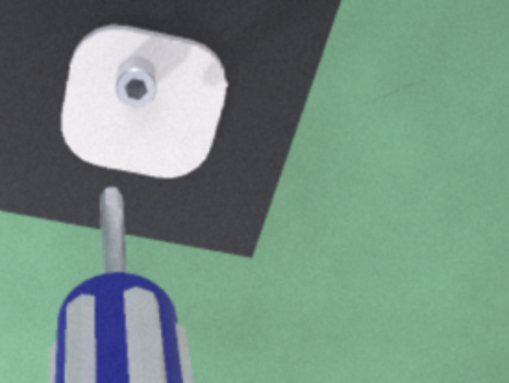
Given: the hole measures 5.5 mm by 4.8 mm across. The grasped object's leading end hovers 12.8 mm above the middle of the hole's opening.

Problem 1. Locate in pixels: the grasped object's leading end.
(111, 196)

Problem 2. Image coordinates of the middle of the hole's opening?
(136, 89)

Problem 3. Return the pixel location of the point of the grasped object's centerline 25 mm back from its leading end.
(113, 247)

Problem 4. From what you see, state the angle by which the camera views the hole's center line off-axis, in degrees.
25

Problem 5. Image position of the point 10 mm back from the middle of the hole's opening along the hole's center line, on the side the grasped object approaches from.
(135, 109)

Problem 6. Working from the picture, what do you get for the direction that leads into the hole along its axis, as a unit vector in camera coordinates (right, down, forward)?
[0.00, -0.68, 0.74]

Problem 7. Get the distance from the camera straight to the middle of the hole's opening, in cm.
24.3 cm

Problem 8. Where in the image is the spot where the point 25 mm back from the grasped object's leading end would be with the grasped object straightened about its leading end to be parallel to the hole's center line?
(108, 257)

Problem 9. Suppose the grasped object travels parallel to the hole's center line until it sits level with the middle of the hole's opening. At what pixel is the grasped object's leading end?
(112, 169)

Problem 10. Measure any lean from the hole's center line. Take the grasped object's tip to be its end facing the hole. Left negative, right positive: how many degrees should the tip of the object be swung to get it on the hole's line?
2°

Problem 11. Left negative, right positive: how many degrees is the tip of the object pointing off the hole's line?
-2°

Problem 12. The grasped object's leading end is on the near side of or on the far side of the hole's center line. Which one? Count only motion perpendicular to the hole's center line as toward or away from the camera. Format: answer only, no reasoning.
Far side

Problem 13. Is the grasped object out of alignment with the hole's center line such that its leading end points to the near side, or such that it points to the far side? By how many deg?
6 degrees to the far side

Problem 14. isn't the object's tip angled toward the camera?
no
